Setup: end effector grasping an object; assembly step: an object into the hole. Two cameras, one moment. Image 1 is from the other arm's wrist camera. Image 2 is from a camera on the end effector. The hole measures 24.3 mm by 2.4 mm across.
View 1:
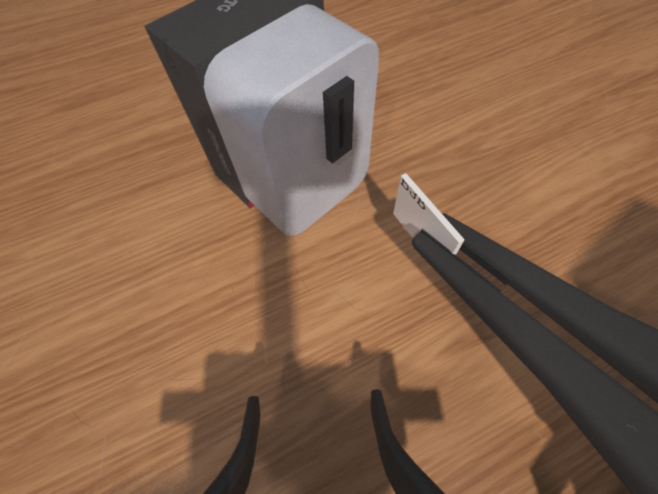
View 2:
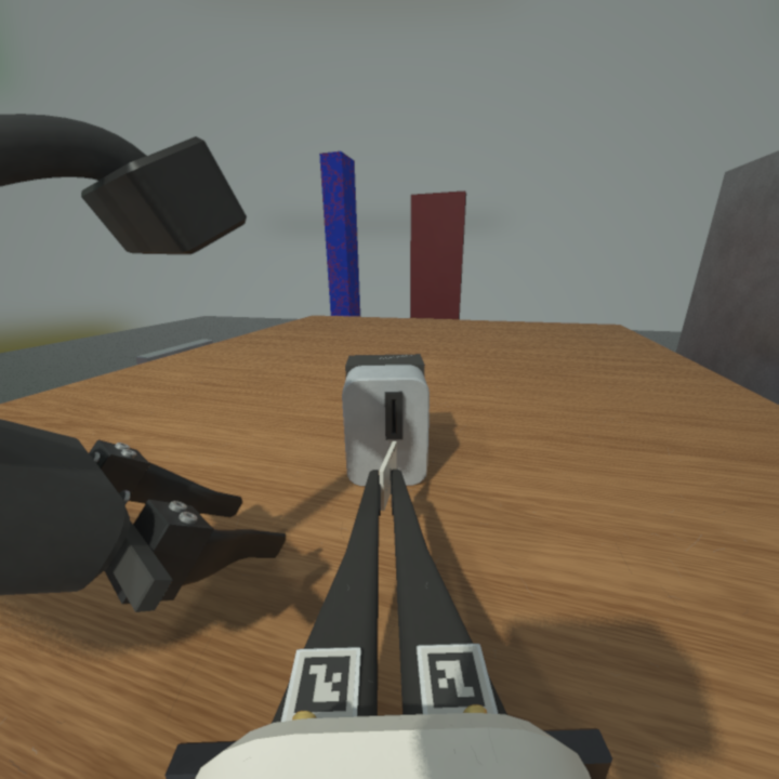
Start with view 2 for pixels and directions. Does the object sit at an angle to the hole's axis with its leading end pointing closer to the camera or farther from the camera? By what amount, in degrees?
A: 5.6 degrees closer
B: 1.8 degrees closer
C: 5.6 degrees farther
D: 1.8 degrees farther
D
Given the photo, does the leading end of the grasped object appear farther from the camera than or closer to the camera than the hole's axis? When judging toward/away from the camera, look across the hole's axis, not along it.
Farther
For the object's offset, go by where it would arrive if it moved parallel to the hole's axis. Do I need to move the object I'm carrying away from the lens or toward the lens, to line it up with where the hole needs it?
I need to move it toward the lens.
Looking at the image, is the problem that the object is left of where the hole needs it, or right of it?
It's left of it.
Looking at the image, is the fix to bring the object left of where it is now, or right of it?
The fix is to bring it right.
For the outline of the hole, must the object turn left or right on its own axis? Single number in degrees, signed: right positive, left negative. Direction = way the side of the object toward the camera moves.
0.0
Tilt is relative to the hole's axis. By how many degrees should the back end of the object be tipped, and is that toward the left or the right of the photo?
13.9°, toward the right.
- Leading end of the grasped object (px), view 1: [398, 194]
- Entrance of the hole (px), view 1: [342, 126]
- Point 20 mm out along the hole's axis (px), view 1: [381, 154]
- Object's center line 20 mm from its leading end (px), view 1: [430, 232]
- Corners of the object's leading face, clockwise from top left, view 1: [400, 175], [405, 172], [397, 211], [393, 213]
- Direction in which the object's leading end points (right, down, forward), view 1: [-0.49, -0.75, 0.43]
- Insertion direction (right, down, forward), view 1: [-0.69, -0.63, 0.36]
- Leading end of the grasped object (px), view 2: [394, 459]
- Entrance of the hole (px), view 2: [394, 417]
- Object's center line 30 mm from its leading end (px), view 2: [382, 489]
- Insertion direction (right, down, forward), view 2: [-0.02, -0.34, 0.94]
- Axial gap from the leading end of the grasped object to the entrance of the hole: 3.2 cm
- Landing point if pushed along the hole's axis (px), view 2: [393, 434]
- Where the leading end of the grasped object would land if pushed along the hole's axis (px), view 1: [341, 150]
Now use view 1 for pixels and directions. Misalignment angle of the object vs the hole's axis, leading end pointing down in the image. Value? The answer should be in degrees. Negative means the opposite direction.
-10.9
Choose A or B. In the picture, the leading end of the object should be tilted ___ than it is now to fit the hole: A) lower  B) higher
A
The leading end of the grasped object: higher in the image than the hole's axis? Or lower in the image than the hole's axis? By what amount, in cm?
Lower, 0.8 cm
